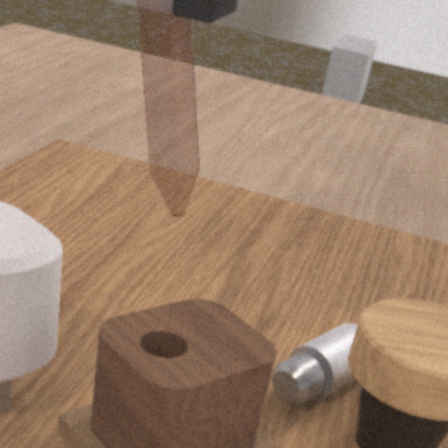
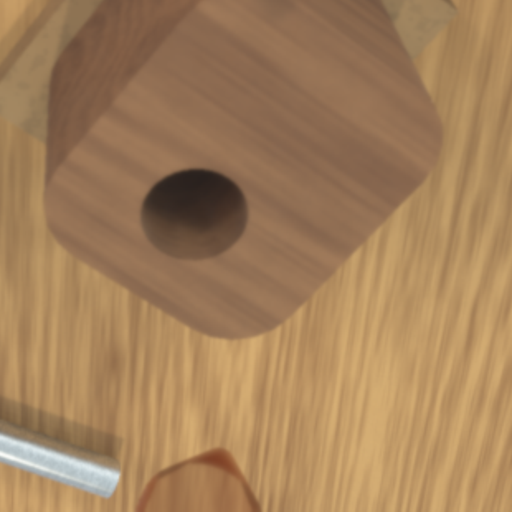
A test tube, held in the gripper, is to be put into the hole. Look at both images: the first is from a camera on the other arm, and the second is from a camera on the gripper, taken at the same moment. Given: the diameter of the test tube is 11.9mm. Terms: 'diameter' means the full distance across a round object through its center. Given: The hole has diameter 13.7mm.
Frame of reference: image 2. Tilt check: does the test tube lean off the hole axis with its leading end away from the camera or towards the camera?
Away

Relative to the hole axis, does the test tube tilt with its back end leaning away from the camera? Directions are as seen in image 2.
No

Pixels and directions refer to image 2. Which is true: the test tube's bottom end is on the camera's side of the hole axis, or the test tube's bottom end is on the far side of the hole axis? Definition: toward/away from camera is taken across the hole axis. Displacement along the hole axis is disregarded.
Far side

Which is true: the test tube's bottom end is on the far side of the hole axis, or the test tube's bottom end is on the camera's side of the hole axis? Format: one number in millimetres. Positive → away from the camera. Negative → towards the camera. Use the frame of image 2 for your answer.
4.4

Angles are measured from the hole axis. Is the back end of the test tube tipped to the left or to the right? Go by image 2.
left

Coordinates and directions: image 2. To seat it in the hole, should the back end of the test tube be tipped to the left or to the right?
right
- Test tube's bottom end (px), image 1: (177, 215)
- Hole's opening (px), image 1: (163, 344)
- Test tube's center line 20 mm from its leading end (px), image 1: (172, 129)
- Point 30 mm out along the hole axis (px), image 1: (178, 245)
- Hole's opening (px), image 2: (194, 215)
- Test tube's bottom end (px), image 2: (220, 461)
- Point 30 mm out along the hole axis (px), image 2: (215, 364)
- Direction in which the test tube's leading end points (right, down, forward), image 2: [0.27, -0.27, 0.92]
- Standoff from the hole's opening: 39.9 mm
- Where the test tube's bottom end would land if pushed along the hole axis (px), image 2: (191, 245)
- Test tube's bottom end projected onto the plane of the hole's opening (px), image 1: (157, 351)

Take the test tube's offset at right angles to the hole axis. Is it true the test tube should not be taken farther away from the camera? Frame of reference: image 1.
No

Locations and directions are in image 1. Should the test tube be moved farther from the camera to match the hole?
Yes

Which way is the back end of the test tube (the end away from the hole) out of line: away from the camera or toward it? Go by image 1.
Away from the camera

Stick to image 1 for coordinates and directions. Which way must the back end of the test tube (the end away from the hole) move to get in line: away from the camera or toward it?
Toward it
